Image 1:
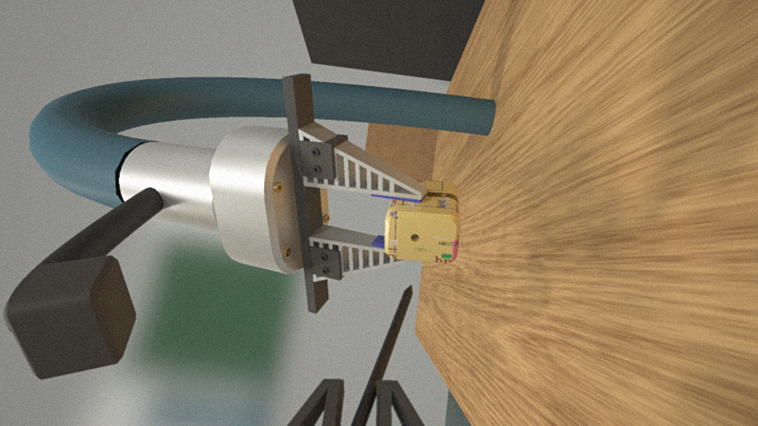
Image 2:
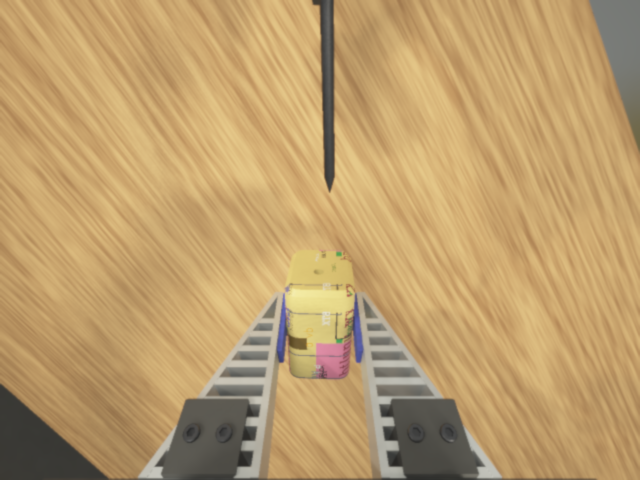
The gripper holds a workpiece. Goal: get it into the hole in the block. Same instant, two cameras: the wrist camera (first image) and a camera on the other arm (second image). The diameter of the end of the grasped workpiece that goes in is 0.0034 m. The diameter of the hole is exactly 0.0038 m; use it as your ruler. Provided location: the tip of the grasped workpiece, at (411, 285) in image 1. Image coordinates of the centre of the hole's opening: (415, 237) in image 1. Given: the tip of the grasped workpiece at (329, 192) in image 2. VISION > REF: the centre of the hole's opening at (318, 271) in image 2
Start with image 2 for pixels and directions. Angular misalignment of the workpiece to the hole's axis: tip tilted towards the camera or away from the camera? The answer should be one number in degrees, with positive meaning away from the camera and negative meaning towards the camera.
8
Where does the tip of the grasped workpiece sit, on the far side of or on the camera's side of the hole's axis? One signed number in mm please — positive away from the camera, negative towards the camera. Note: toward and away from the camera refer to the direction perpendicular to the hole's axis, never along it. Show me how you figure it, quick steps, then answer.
Image 2: tip at (329, 192), hole at (318, 271)
Image 1: tip at (411, 285), hole at (415, 237)
Let g be the gap along the axis, d the offset away from image 2's camera, and s the offset to the right in image 2
s ≈ 3.4 mm
In image 2 it looks 25.3 mm out along the axis: 0.85 g + 0.53 d - 0.01 s = 25.3
In image 1 it looks 0.8 mm across the axis (right is positive): 1.0 d + 0.07 s = 0.8
Solving: g = 29.5 mm, d = 0.6 mm
Answer: 0.6
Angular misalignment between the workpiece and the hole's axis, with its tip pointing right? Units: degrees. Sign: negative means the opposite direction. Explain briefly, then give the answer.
Tip at (329, 192)
30 mm back along its center line: (328, 88)
If it were straight, that would be at (331, 87)
The difference has a component of 4.0 px left
At about 3.69 px/mm, that's 4.0 / 3.69 = 1.1 mm
Its tail end leans asin(1.1 / 30) = 2° that way, so its tip points right
Answer: 2
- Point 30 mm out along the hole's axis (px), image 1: (409, 278)
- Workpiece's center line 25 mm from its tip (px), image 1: (394, 328)
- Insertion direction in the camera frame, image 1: [0.14, -0.43, 0.89]
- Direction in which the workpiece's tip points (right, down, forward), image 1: [0.28, -0.39, 0.88]
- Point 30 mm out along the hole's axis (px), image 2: (319, 191)
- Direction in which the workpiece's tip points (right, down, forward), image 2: [0.03, 0.83, 0.55]
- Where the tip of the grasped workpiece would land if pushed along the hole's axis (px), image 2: (328, 271)
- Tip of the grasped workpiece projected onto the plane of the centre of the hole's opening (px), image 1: (416, 244)
